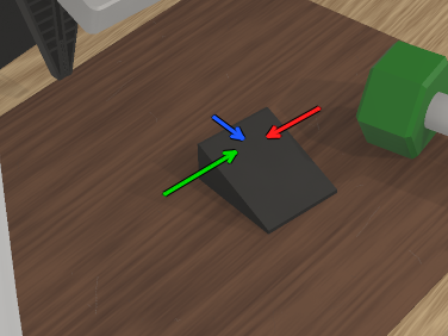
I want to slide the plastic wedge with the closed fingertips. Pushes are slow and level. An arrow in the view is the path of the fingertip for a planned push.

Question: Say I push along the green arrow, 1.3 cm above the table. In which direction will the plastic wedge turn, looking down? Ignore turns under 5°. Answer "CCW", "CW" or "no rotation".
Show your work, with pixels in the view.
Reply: The push goes from (164, 194) to (234, 152).
In the view, it goes mostly right.
The center of mass is at (257, 166).
The push's line passes above the center of mass.
Pushing right, above the center of mass, turns it clockwise.
Answer: CW
